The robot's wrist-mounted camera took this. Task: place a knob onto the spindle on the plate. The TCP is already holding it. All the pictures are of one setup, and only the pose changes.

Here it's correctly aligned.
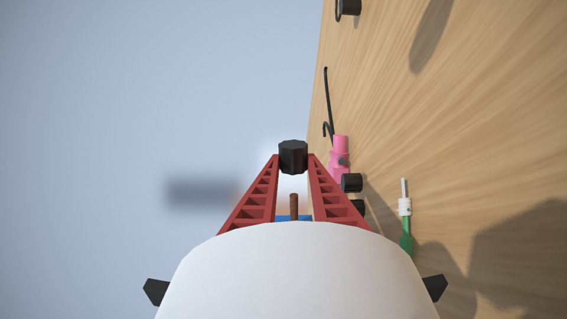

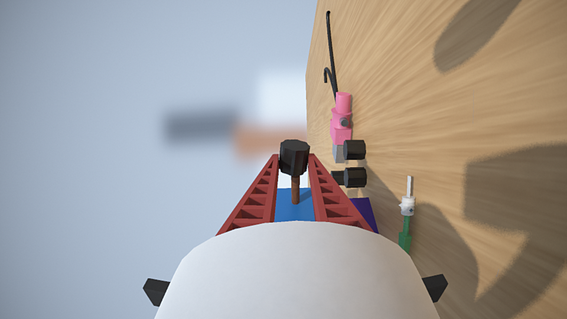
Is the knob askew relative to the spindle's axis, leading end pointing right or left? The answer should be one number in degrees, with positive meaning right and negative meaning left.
-7
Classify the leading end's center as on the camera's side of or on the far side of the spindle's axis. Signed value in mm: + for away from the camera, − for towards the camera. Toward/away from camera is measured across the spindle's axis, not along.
0.0
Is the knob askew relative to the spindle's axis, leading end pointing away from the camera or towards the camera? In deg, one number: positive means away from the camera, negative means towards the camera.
-13
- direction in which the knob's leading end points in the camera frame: [-0.09, 0.89, 0.45]

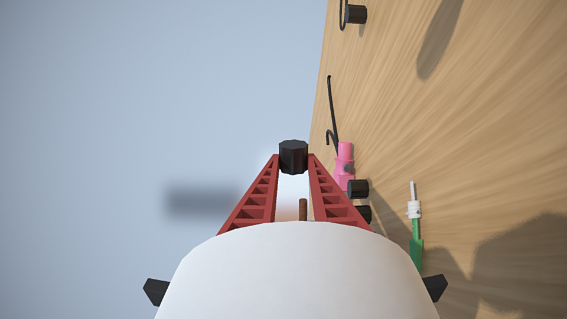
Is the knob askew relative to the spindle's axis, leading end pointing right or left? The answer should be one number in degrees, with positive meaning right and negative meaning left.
-1
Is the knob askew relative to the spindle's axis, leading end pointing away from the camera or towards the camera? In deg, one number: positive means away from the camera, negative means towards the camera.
2
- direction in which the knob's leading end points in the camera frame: [0.01, 0.92, 0.39]
